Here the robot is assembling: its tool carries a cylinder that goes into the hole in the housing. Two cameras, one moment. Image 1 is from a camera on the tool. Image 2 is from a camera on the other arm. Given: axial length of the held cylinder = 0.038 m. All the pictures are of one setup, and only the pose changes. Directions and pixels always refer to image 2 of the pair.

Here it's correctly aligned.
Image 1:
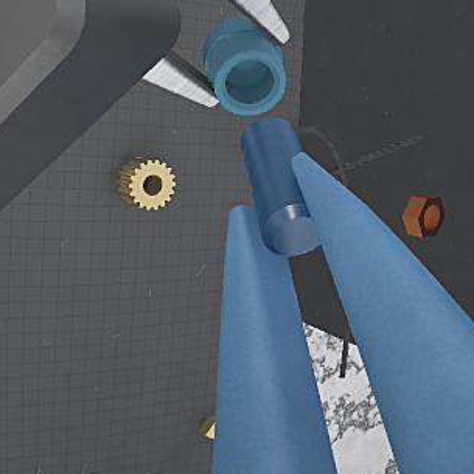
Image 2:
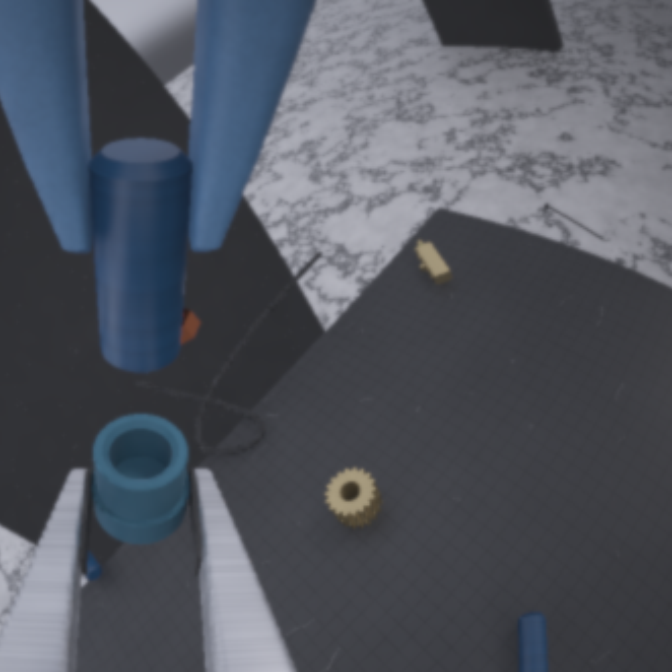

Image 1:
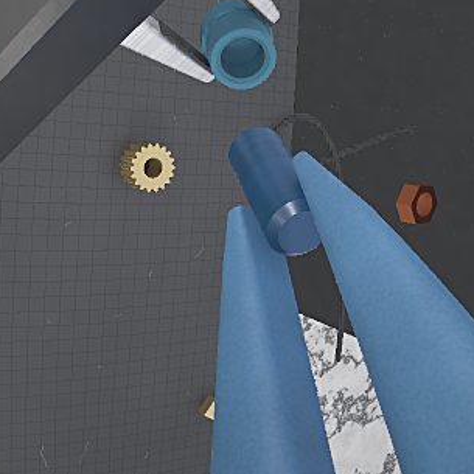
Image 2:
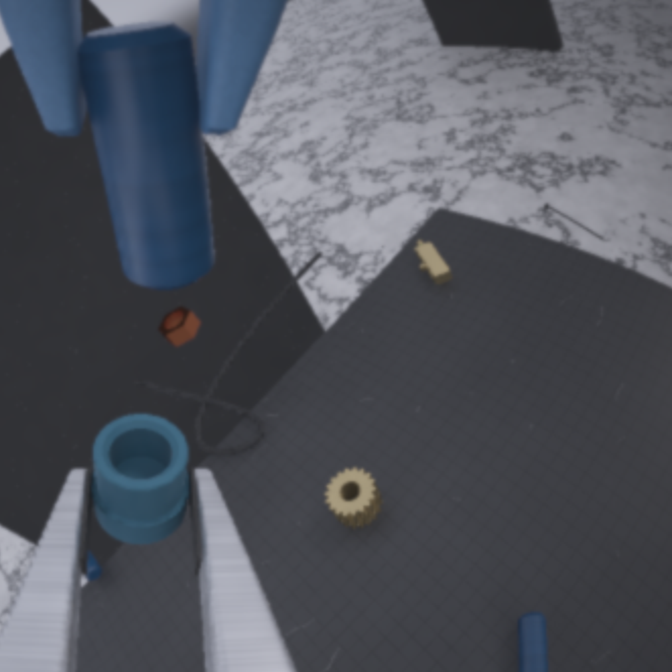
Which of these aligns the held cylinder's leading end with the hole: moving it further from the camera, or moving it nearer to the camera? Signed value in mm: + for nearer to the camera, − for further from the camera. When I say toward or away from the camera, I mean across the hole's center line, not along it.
-0.3
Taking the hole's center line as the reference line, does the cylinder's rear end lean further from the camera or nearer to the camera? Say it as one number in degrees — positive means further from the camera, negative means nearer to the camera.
0
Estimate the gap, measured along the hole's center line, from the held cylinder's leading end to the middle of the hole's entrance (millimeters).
47.3

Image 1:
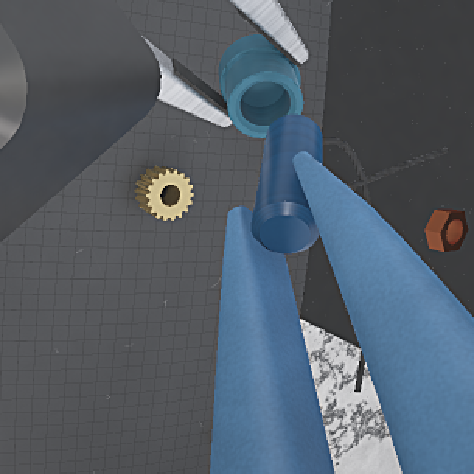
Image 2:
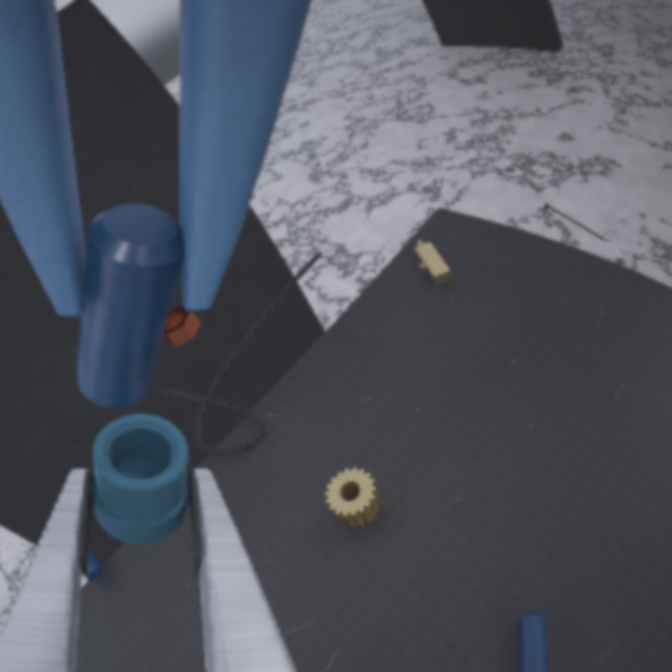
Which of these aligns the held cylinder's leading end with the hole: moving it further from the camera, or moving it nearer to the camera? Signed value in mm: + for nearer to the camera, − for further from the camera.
1.4
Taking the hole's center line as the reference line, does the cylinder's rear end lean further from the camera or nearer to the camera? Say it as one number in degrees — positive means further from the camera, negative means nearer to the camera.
-8
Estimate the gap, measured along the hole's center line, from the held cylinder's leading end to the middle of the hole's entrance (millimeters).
20.1

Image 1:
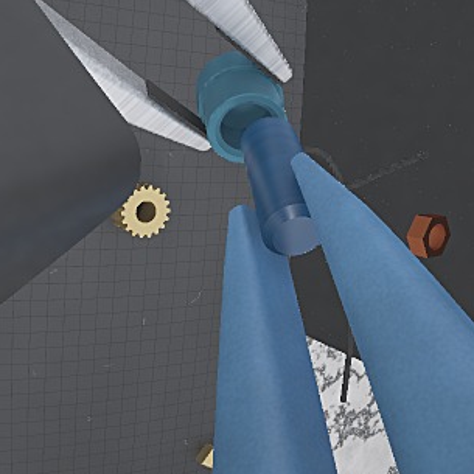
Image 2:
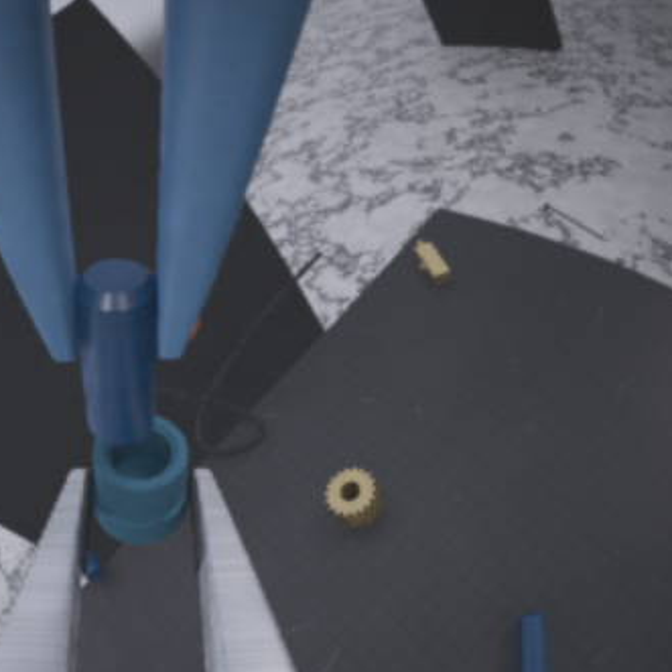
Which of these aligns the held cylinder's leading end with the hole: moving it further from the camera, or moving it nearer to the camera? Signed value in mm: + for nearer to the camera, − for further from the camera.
1.5
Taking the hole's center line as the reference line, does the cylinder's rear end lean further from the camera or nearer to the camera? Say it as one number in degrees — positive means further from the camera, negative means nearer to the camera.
0
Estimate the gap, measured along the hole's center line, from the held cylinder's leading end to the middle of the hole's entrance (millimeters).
7.0

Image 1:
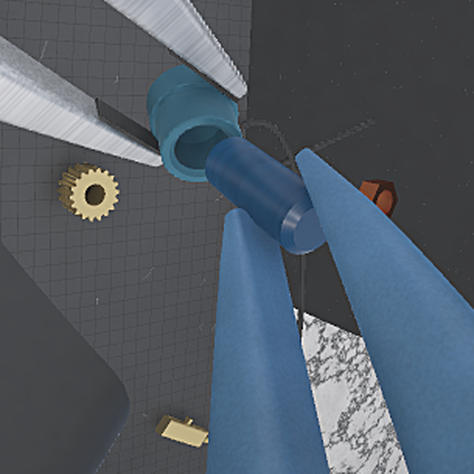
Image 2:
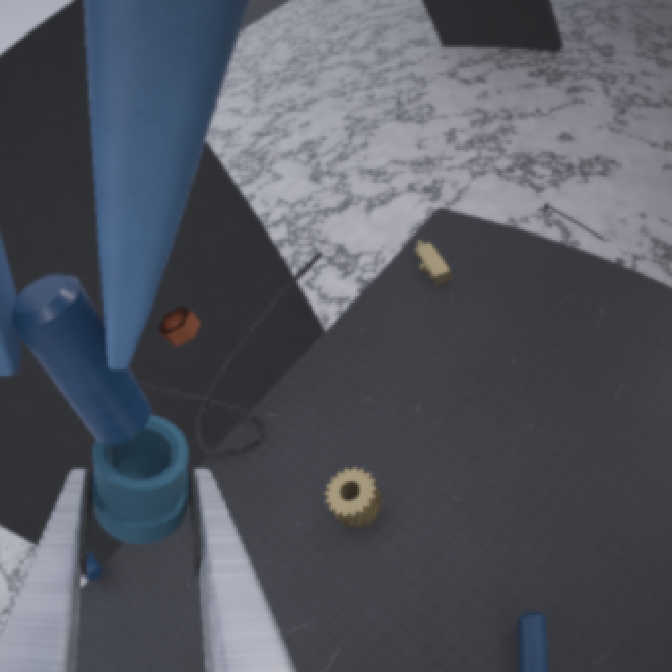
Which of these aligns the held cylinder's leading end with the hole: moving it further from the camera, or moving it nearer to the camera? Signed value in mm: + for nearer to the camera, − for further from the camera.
4.1
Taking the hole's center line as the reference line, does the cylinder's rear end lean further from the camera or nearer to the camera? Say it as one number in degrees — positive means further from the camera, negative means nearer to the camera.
2
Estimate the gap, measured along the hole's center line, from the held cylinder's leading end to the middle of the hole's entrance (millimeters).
4.2
